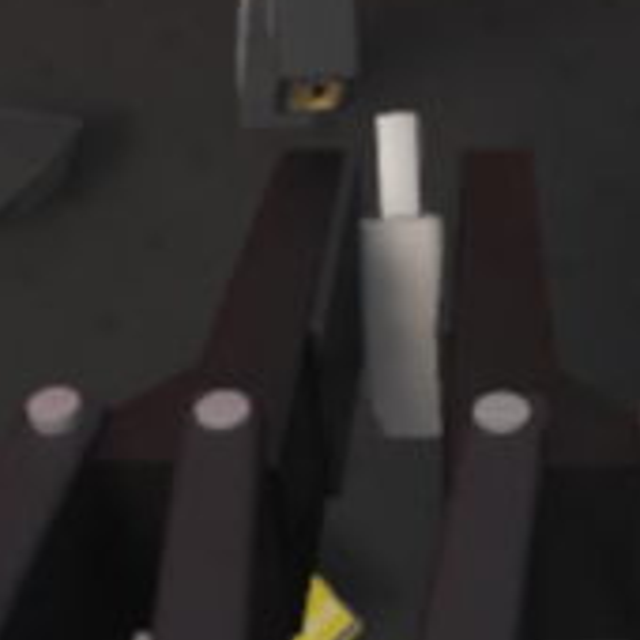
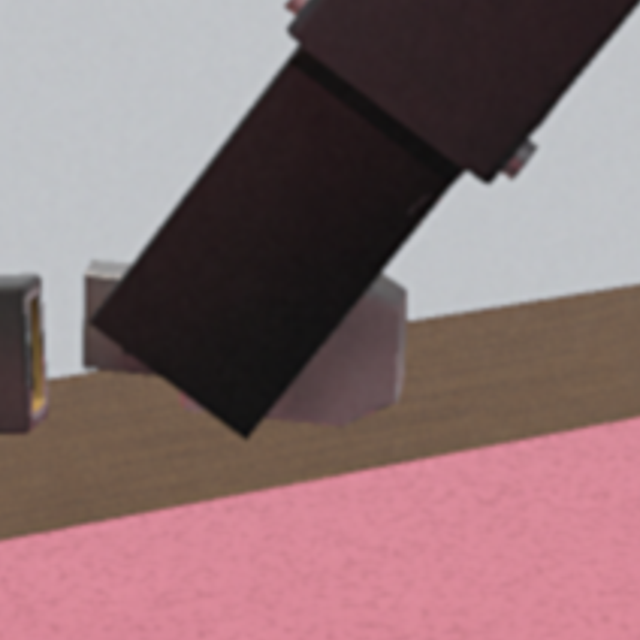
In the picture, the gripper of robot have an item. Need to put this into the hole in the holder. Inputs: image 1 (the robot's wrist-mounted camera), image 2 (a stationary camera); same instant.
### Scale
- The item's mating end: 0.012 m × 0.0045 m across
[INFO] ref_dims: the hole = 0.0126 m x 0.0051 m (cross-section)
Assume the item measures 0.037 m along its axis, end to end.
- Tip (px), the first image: x=400, y=118

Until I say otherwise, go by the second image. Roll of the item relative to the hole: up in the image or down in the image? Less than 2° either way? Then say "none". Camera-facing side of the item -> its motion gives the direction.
Down
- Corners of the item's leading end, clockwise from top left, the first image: x=376, y=114, x=415, y=112, x=422, y=121, x=385, y=123

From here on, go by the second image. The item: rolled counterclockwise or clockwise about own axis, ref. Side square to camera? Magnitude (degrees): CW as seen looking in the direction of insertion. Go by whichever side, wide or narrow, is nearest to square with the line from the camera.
Counterclockwise, 23°

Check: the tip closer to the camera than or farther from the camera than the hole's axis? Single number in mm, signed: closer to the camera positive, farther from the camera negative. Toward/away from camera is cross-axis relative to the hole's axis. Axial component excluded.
-9.2
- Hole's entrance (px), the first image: x=314, y=96
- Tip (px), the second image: x=86, y=314

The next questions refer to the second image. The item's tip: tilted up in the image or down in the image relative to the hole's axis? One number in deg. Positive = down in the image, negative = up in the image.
-6

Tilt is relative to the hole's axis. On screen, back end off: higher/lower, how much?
Lower, 6°
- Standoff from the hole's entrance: 3.6 mm
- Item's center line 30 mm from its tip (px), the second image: x=344, y=340

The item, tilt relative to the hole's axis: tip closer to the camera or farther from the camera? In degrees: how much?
Closer, 1°
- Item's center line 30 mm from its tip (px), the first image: x=412, y=373
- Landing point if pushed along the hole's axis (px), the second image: x=56, y=314
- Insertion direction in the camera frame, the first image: [-0.07, -0.98, 0.16]
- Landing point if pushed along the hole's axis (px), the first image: x=398, y=88
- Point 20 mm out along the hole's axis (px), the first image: x=322, y=263
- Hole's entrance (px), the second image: x=36, y=353
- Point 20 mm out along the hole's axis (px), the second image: x=211, y=351

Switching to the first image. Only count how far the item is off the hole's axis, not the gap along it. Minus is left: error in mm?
10.0 mm
